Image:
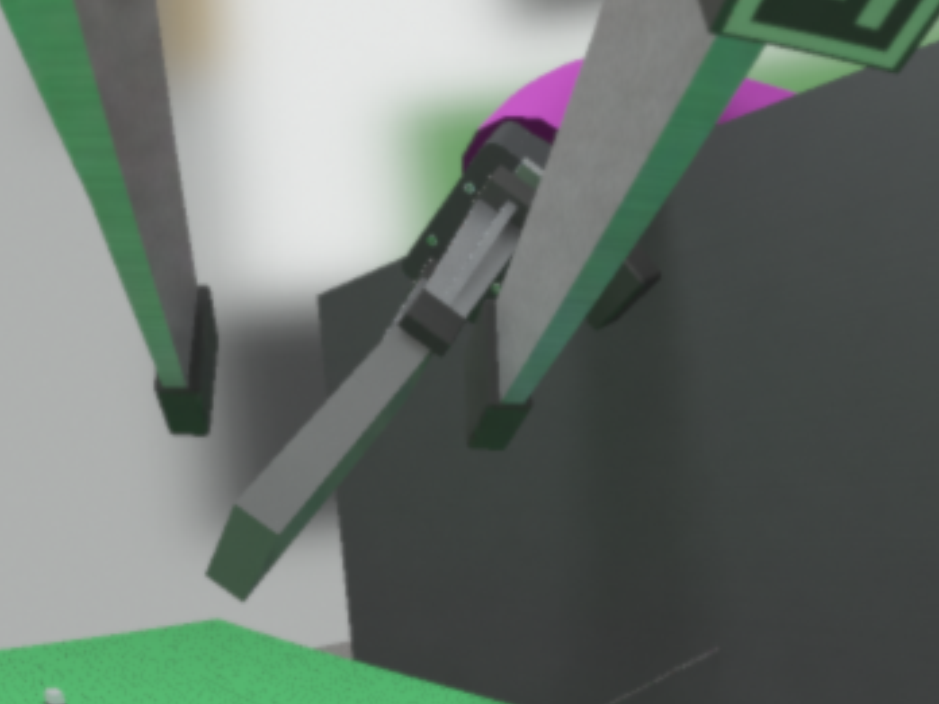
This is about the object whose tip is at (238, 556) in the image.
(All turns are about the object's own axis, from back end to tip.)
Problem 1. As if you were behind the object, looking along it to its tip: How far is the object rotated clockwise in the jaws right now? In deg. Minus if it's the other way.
+7

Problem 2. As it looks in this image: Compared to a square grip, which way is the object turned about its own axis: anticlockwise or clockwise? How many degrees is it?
anticlockwise, 7°
